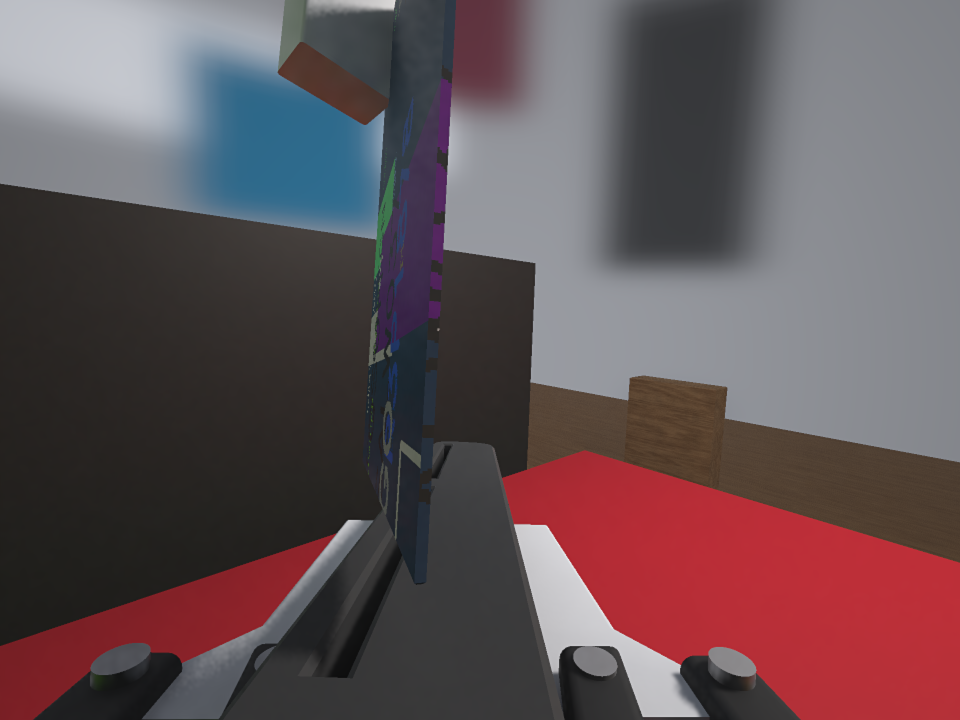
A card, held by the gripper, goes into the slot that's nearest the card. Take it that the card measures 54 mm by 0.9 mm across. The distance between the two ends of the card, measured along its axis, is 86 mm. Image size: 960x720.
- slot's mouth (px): [400, 534]
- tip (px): [380, 496]
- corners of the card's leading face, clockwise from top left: [363, 463], [367, 463], [422, 577], [410, 578]
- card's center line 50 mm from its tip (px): [402, 133]
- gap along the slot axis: 4.7 mm
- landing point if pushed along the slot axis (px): [377, 533]
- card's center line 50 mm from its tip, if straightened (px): [405, 132]
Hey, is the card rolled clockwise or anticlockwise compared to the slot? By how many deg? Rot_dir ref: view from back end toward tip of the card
anticlockwise, 19 deg
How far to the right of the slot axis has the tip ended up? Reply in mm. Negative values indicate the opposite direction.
-2.9
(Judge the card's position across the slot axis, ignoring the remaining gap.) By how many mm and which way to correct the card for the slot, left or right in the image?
2.9 mm right
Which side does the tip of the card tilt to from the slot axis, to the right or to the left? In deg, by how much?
0 deg
